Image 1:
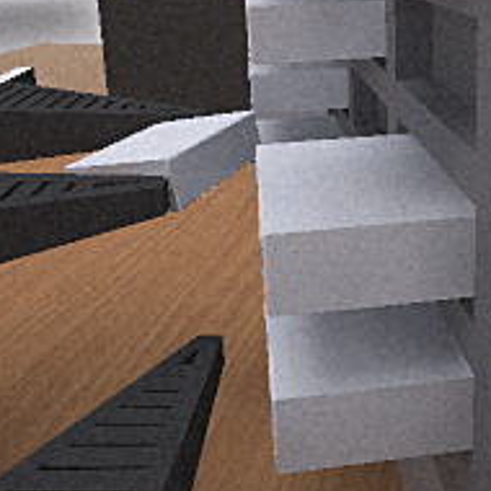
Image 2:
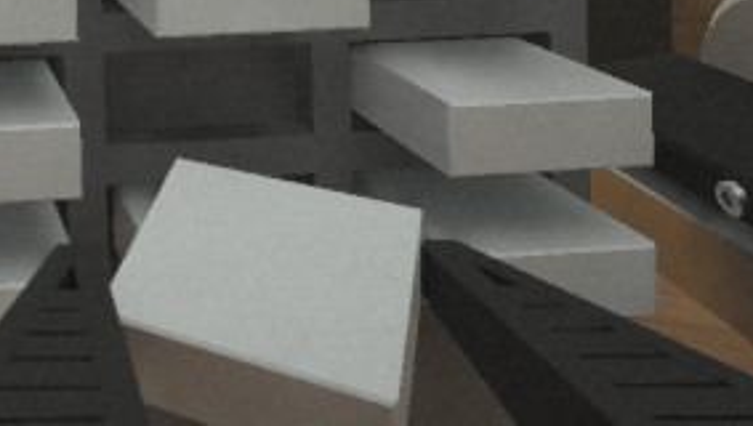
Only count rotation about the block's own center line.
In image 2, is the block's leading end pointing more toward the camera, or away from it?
away
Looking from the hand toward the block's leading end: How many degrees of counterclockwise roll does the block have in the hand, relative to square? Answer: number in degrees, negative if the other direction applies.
5.3
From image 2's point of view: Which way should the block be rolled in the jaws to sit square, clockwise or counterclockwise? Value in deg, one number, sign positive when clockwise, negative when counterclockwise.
5.3
